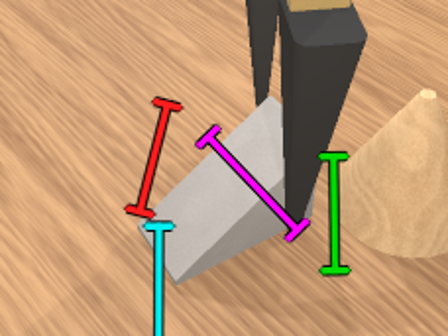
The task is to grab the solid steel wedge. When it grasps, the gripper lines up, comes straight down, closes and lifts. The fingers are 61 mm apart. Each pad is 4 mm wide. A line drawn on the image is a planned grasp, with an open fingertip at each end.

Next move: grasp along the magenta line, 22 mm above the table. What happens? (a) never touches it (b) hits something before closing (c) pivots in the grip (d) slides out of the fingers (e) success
e
